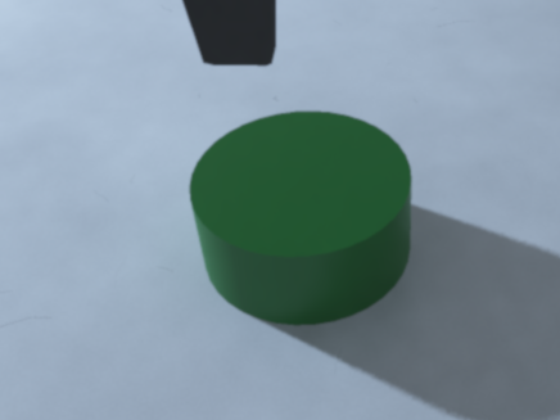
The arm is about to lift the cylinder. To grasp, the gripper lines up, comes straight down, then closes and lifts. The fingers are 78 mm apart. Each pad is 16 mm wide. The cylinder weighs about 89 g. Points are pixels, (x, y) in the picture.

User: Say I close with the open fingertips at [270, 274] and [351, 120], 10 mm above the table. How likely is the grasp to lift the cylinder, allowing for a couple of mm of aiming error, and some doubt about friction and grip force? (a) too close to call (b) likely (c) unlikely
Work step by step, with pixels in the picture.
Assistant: Way in: a finger hits the cylinder at [285, 234].
Answer: c
